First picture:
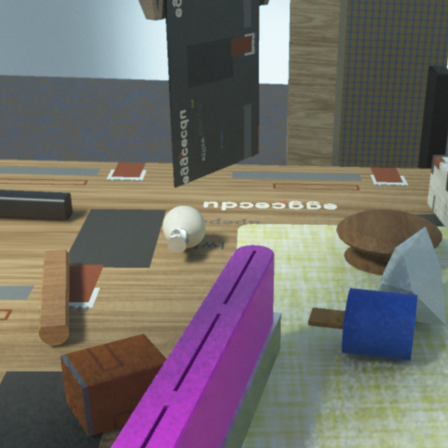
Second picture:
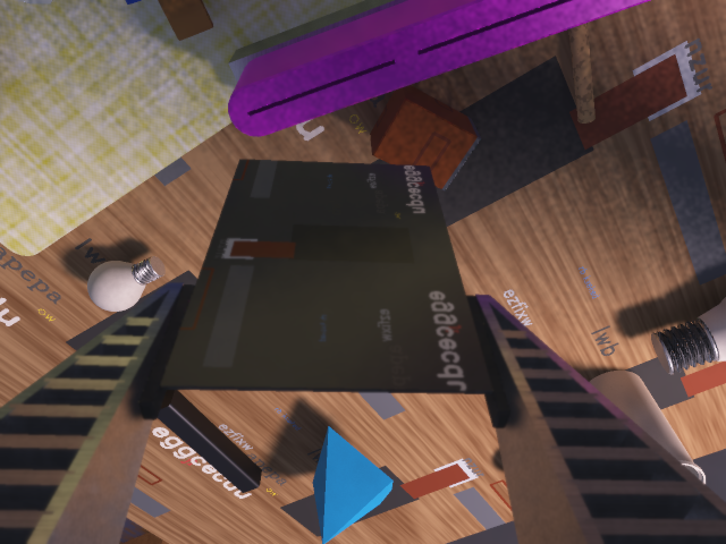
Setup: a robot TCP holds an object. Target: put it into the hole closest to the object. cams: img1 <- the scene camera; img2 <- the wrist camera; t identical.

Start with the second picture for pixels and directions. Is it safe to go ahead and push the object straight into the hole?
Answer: Not yet. Twist the object 22 degrees counterclockwise, as seen from its rear end. Shift the object 6 mm left and 6 mm towards the camera. Then push it straight in.
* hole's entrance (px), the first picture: [241, 275]
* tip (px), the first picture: [219, 170]
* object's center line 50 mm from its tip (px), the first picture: [216, 38]
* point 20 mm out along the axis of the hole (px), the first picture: [240, 232]
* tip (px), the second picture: [335, 163]
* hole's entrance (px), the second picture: [319, 88]
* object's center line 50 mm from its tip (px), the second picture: [332, 263]
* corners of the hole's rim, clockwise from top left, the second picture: [250, 111], [391, 60], [392, 64], [251, 115]
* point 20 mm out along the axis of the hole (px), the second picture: [317, 108]
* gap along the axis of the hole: 47 mm
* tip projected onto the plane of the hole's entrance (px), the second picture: [337, 106]
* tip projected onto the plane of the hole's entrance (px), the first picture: [221, 276]
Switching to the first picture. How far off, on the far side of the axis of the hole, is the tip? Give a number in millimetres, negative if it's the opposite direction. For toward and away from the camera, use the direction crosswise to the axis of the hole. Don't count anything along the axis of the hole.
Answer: -1
